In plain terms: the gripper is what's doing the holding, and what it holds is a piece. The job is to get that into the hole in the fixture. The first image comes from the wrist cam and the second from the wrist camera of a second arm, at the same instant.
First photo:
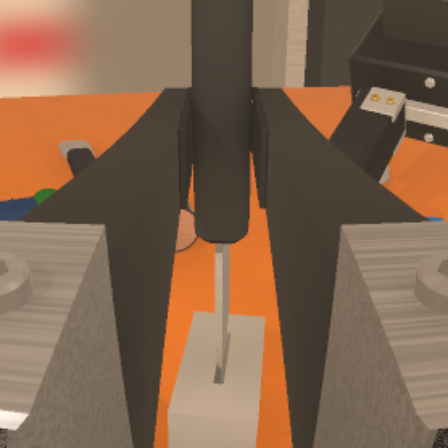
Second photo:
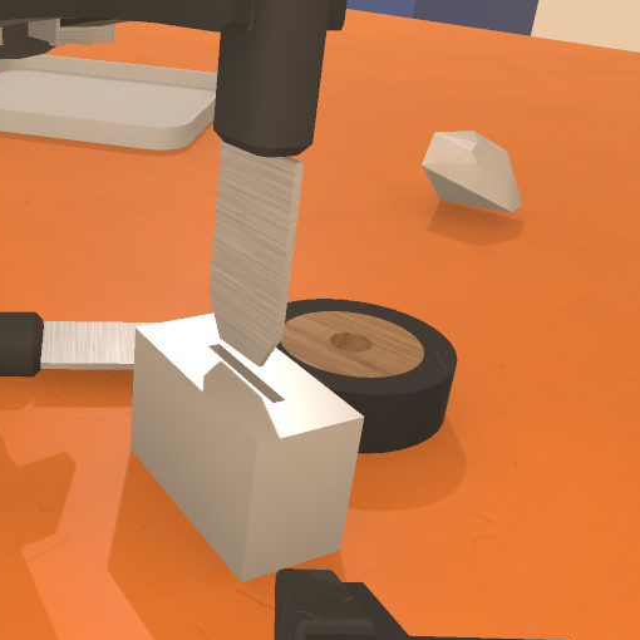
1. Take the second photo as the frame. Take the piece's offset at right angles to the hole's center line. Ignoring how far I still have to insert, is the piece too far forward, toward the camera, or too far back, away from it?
It's too far back.
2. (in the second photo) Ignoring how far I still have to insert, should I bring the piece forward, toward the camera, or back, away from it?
I should bring it forward.
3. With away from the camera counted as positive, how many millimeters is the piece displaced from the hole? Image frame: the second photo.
1.6 mm
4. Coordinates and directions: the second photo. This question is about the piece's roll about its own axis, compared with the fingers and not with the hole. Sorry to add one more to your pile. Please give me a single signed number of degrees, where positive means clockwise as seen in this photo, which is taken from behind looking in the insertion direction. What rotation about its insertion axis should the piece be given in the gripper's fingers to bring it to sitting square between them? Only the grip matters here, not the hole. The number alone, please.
-4.9
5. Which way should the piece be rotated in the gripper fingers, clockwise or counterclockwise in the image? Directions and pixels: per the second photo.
Counterclockwise
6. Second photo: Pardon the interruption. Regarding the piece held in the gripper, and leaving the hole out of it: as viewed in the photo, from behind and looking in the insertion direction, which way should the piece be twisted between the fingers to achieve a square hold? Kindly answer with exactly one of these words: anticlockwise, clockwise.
anticlockwise
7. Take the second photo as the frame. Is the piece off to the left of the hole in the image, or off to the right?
It's off to the left.
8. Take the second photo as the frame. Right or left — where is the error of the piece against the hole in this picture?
Left
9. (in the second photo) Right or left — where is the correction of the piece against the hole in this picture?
Right
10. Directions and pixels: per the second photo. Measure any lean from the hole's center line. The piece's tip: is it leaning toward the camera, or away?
toward
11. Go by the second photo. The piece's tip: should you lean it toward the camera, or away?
away
